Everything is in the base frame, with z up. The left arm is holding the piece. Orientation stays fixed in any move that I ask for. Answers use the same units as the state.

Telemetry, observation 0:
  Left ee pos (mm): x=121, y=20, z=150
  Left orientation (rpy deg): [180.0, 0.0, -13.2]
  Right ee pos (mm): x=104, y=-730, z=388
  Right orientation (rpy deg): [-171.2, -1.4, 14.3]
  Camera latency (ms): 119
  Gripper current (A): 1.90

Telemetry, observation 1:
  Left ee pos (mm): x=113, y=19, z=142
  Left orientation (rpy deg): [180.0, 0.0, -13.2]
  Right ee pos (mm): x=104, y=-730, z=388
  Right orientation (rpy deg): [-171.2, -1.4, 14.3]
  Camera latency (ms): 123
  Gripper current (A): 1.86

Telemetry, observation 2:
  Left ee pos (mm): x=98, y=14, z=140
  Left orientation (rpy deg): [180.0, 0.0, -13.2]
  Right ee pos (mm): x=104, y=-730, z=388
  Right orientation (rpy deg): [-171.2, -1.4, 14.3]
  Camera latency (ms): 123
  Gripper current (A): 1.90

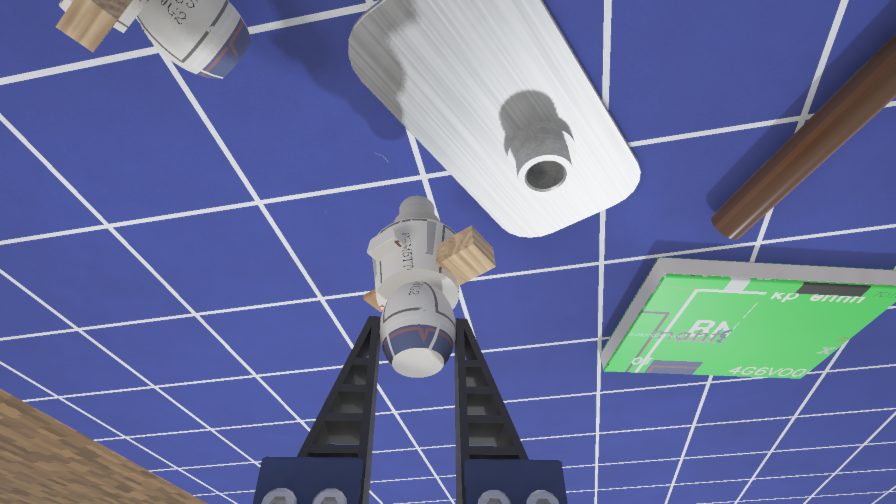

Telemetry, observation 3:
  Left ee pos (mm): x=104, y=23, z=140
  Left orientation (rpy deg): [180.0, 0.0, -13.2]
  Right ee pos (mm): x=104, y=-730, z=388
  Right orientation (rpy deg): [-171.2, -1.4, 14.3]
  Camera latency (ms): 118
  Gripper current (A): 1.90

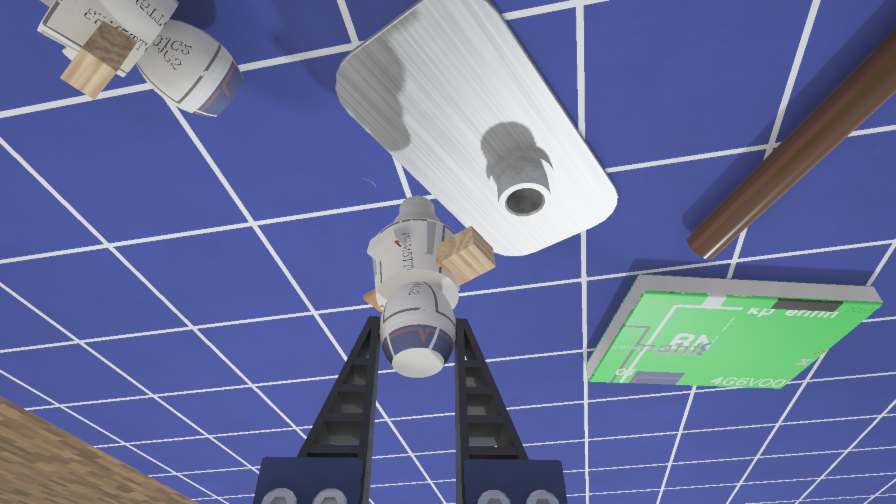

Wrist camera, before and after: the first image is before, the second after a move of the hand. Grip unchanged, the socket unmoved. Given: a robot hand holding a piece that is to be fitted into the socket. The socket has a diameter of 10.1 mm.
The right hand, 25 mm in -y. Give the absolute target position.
x=104, y=-755, z=388

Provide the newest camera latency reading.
118 ms
